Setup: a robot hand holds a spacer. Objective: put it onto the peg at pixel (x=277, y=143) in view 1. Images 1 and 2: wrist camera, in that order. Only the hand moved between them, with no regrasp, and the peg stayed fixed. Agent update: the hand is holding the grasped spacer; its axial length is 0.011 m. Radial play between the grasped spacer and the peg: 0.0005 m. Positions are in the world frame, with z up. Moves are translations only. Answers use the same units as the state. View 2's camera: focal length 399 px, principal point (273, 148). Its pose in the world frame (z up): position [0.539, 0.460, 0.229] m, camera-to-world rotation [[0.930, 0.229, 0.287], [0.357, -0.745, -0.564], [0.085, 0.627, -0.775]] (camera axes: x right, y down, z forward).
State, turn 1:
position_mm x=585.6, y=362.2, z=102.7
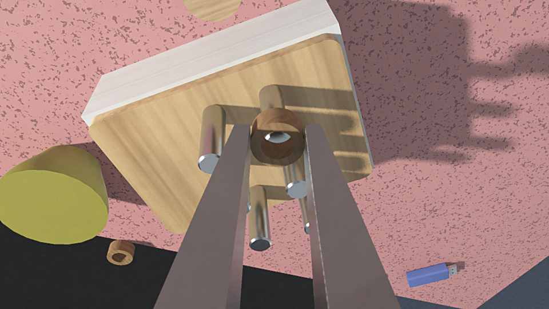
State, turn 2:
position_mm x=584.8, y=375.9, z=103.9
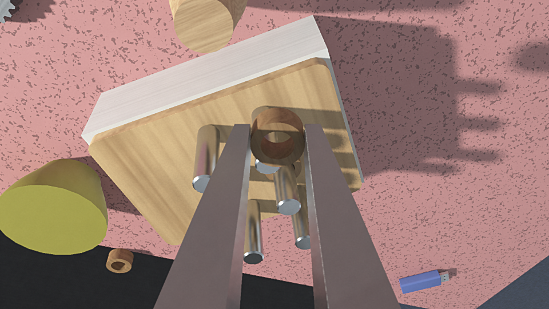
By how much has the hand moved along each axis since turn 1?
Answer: x=-0.8, y=13.7, z=1.2
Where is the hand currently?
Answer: x=584.8, y=375.9, z=103.9
